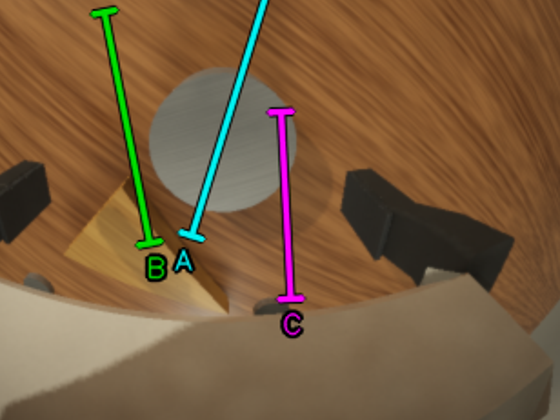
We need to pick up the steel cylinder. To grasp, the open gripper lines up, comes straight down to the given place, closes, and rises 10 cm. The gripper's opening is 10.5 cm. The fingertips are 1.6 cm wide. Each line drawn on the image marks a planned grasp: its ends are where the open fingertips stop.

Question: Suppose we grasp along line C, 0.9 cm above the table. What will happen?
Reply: A finger hits the steel cylinder on the way in.
